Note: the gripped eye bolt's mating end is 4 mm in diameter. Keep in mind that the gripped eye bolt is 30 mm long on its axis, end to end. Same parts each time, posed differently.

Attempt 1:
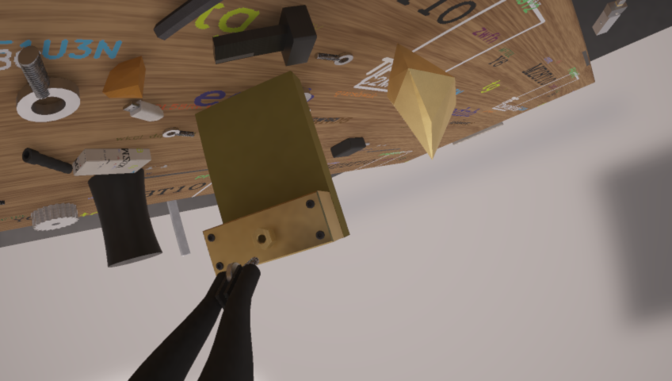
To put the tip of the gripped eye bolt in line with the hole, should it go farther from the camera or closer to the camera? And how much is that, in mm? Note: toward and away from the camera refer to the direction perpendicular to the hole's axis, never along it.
1.8 mm farther
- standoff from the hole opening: 18.0 mm

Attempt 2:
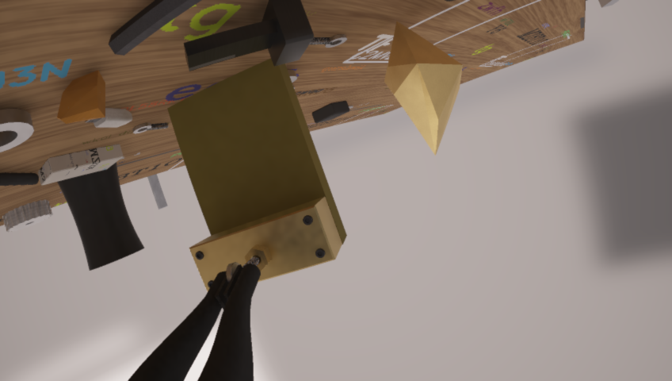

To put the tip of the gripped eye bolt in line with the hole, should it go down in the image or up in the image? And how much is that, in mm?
0.0 mm
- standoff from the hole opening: 0.9 mm
